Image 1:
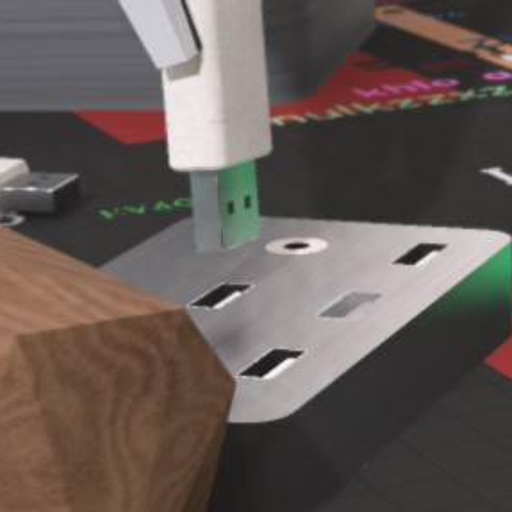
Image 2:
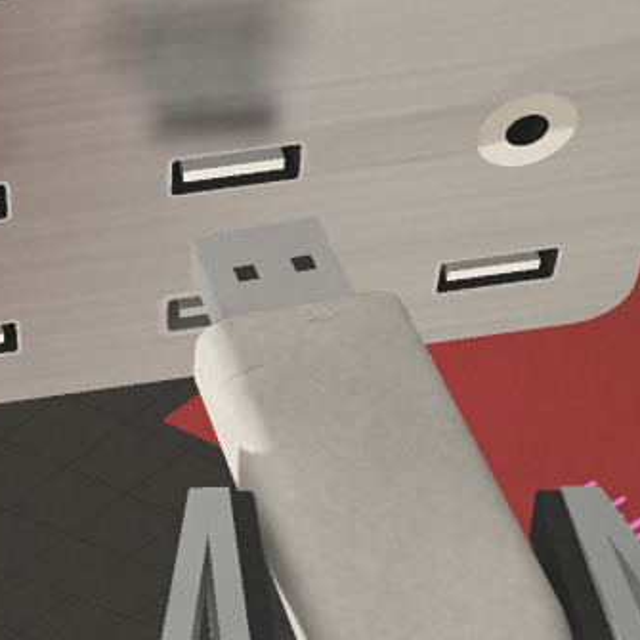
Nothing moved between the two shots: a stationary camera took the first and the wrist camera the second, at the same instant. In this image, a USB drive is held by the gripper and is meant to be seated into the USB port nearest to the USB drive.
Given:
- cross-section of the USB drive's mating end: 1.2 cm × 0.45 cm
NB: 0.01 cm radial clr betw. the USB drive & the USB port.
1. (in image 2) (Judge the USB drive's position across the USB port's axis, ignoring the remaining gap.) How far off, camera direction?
1.6 mm too far from the camera.
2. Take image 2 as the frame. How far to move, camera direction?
1.6 mm toward the camera.
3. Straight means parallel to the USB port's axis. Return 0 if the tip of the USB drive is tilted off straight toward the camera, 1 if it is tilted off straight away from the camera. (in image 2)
1
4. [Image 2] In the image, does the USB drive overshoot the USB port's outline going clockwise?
Yes.
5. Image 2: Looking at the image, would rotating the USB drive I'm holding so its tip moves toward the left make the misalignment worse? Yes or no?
Yes
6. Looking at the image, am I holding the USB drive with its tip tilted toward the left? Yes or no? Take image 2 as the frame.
Yes
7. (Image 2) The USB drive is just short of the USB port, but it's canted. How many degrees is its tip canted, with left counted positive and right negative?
+6°
